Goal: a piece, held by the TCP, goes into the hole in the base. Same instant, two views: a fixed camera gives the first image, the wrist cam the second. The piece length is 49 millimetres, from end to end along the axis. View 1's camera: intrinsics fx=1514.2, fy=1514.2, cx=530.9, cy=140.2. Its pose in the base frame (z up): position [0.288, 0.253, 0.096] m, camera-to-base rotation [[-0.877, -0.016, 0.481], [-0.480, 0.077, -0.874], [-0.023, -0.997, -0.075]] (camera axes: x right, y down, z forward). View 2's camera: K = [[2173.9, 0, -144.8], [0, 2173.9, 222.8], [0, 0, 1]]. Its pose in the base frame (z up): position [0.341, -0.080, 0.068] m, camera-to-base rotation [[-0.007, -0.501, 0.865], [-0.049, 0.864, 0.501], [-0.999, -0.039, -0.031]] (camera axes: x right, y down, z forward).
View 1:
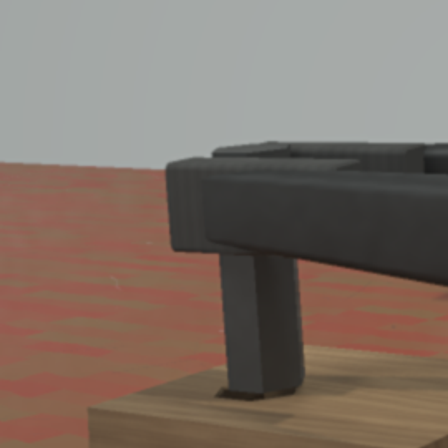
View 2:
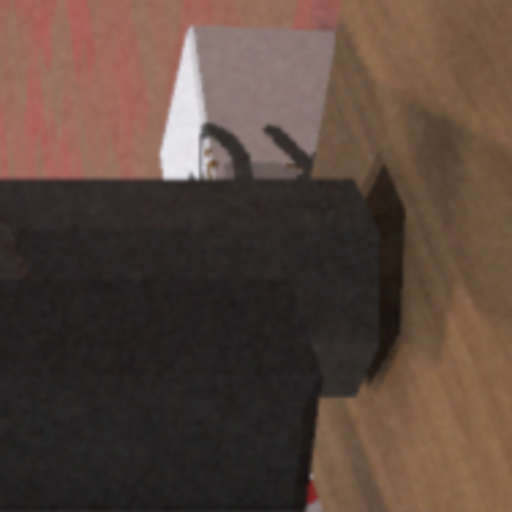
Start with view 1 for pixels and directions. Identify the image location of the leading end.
(267, 382)

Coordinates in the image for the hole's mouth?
(257, 390)

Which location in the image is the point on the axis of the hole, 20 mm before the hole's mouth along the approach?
(253, 295)

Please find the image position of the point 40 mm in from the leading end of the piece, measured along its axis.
(254, 191)

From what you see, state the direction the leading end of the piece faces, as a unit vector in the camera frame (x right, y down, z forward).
[0.05, 0.99, 0.11]

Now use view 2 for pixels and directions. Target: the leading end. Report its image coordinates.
(355, 287)

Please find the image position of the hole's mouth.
(374, 268)

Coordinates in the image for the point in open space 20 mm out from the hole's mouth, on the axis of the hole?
(125, 258)

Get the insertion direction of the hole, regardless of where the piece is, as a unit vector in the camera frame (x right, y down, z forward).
[1.00, 0.04, 0.03]

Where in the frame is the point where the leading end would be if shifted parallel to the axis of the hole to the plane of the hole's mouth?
(381, 288)

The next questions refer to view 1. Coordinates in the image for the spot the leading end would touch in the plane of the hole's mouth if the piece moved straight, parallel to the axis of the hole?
(267, 392)

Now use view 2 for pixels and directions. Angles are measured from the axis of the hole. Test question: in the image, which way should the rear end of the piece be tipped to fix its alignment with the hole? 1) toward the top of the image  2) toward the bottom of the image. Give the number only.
1

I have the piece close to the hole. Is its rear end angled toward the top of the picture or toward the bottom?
Bottom

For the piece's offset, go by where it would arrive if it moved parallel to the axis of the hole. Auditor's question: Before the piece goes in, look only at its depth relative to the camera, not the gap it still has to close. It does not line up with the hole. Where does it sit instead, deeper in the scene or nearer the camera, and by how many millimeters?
Nearer the camera, 2 mm

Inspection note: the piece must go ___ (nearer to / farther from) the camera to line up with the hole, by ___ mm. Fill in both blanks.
Farther from, 2 mm

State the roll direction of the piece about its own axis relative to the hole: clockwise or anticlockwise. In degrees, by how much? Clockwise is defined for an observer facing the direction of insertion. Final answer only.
anticlockwise, 3°

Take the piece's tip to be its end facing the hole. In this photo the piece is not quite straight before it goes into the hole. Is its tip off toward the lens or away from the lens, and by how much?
Toward the lens, 2°

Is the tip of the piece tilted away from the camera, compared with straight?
No
